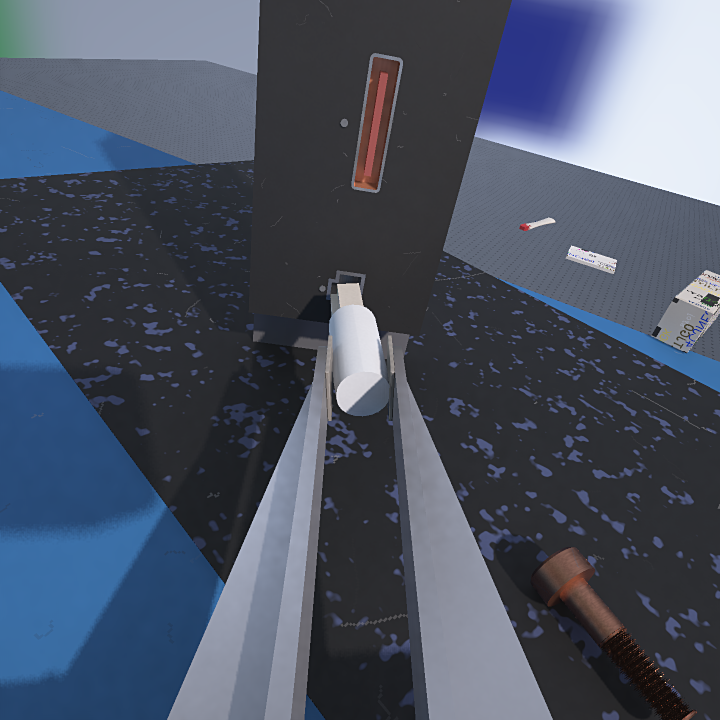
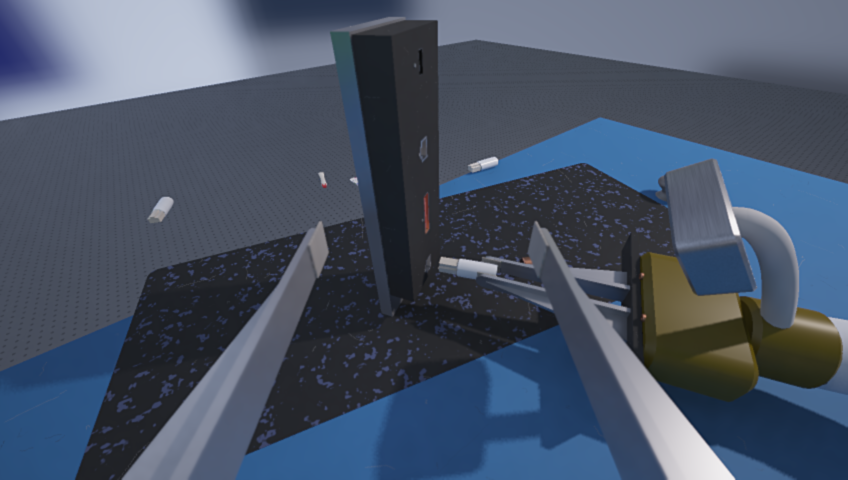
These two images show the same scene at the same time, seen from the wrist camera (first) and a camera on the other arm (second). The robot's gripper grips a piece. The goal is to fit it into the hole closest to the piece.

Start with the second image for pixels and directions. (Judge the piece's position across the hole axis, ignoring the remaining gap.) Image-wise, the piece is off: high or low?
High
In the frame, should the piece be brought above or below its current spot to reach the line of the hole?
Below
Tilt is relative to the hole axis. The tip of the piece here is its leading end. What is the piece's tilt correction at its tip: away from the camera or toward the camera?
The tip needs 4° away from the camera.
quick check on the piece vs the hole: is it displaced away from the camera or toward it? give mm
toward the camera, 2 mm
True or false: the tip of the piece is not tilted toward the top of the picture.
True
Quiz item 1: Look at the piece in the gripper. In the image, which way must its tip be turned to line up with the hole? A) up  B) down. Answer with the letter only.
A
